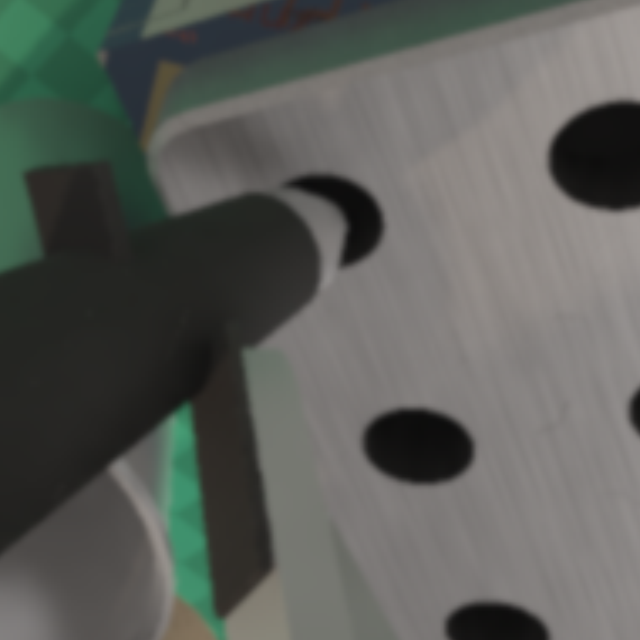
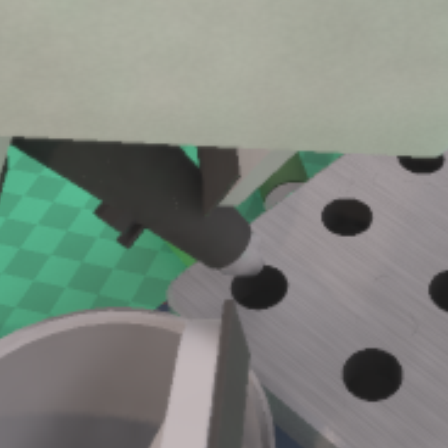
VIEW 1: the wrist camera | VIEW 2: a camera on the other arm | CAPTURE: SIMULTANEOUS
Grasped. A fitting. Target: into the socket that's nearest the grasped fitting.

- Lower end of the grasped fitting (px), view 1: [323, 222]
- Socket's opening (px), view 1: [322, 222]
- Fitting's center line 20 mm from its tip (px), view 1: [216, 280]
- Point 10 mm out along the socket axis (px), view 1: [318, 274]
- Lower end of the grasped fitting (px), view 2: [254, 266]
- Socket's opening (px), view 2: [259, 286]
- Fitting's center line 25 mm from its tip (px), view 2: [190, 212]
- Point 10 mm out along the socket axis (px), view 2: [257, 261]
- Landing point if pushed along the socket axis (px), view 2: [255, 277]
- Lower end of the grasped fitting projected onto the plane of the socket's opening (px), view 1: [325, 201]

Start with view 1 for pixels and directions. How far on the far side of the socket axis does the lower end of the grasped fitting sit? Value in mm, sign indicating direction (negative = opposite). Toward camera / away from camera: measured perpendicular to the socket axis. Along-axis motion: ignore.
-3.1

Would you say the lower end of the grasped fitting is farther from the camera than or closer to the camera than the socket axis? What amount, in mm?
3.1 mm closer

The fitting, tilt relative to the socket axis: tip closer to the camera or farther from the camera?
Farther

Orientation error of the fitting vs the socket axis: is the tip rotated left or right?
Right

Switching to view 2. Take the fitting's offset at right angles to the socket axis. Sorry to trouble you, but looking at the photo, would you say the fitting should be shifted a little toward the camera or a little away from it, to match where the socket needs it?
toward

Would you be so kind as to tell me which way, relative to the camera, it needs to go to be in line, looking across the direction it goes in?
Toward the camera

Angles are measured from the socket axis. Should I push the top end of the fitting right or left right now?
Right

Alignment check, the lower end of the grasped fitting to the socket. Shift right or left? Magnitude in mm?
0.8 mm right

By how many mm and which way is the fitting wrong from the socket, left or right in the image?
0.8 mm left
